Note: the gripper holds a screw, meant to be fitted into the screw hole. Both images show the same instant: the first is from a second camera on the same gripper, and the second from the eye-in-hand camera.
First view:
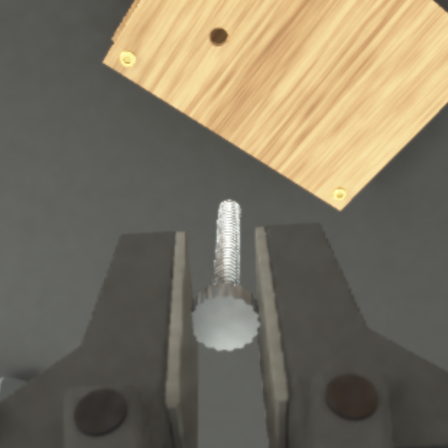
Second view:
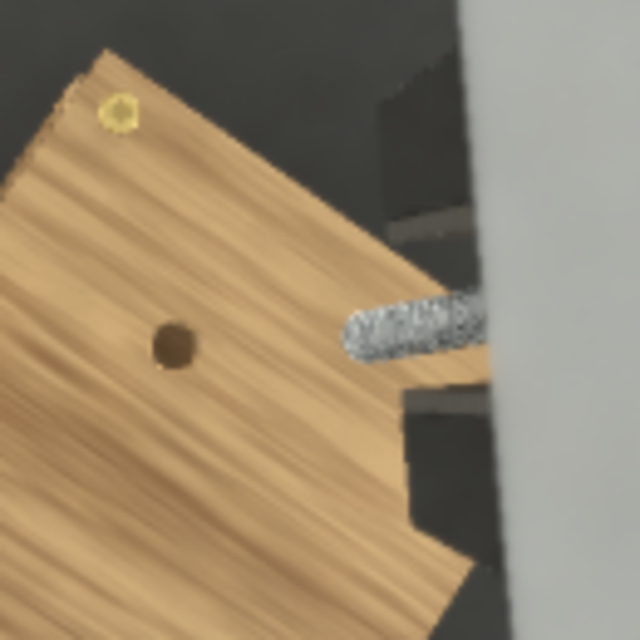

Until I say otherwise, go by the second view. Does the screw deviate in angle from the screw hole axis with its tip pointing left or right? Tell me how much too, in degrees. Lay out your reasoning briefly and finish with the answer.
Tip at (364, 337)
20 mm back along its center line: (484, 315)
If it were straight, that would be at (455, 333)
The difference has a component of 30.5 px right
At about 14.52 px/mm, that's 30.5 / 14.52 = 2.1 mm
Its tail end leans asin(2.1 / 20) = 6° that way, so its tip points left
Answer: 6° left

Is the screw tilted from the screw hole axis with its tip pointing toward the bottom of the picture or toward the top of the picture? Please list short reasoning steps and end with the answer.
Tip at (364, 337)
20 mm back along its center line: (484, 315)
If it were straight, that would be at (455, 333)
The difference has a component of 18.4 px toward the top of the picture
At about 15.21 px/mm, that's 18.4 / 15.21 = 1.2 mm
Its tail end leans asin(1.2 / 20) = 3° that way, so its tip points toward the bottom of the picture
Answer: Down
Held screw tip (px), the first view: (229, 208)
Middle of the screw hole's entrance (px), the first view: (219, 37)
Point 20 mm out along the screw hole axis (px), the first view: (220, 62)
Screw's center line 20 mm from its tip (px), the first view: (226, 271)
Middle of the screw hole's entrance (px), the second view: (175, 346)
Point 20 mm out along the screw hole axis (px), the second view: (213, 344)
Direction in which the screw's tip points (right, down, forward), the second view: [-0.27, 0.12, 0.96]
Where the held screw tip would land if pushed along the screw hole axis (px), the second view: (149, 347)
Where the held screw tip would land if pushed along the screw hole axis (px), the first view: (219, 47)

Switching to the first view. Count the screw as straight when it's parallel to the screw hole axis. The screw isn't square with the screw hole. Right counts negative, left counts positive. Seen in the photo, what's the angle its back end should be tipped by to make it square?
-3°

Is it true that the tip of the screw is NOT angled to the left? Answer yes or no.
yes
